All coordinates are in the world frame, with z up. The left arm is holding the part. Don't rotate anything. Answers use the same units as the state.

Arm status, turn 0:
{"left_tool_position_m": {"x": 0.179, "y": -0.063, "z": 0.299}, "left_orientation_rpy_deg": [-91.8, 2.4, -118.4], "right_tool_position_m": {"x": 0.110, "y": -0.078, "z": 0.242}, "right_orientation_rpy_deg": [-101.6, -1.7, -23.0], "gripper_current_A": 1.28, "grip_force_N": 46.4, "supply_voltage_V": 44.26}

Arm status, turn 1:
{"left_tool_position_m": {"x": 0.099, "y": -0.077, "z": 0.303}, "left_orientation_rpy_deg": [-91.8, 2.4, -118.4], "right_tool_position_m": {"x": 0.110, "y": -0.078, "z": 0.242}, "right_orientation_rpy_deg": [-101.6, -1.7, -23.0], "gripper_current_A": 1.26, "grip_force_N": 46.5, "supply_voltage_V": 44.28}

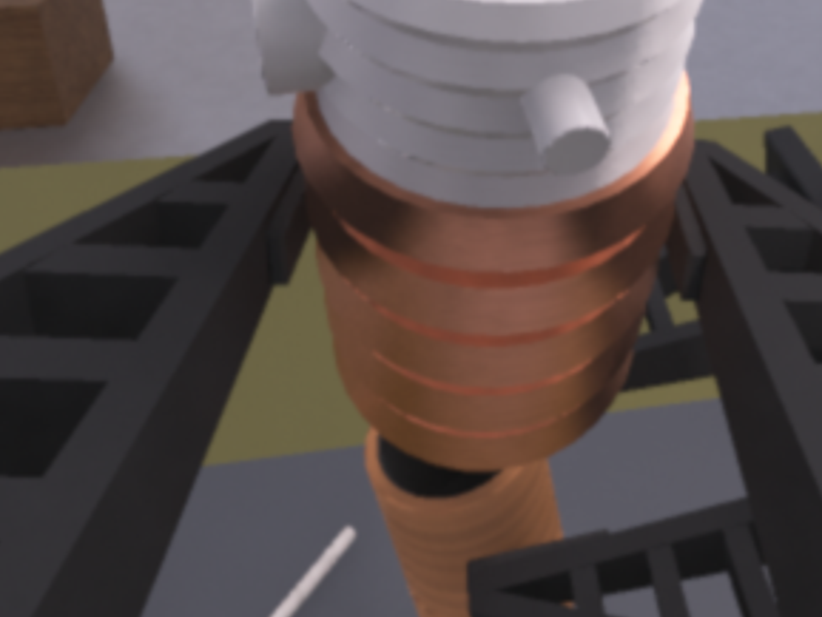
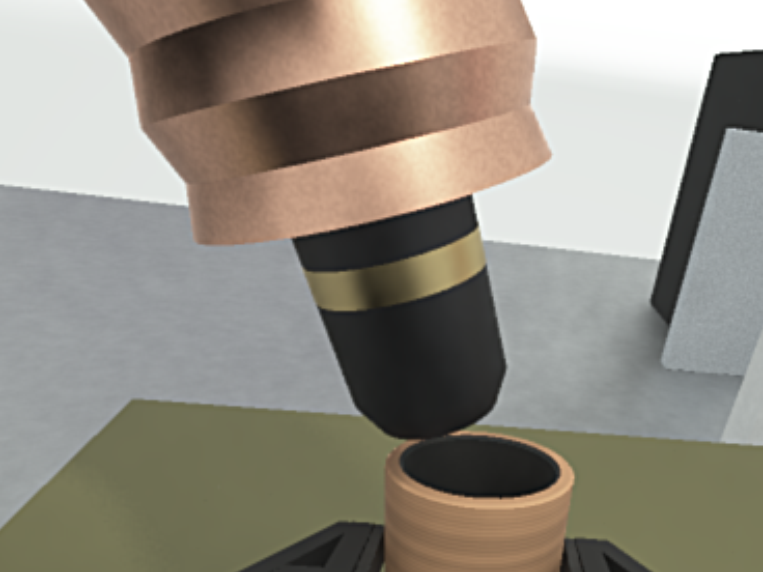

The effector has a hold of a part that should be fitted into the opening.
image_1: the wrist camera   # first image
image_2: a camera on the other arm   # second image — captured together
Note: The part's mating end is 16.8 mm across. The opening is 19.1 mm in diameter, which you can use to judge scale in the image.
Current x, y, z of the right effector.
{"x": 0.110, "y": -0.078, "z": 0.242}
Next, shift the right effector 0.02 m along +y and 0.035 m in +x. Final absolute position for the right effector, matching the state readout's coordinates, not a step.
{"x": 0.145, "y": -0.058, "z": 0.242}
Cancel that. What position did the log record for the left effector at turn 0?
{"x": 0.179, "y": -0.063, "z": 0.299}
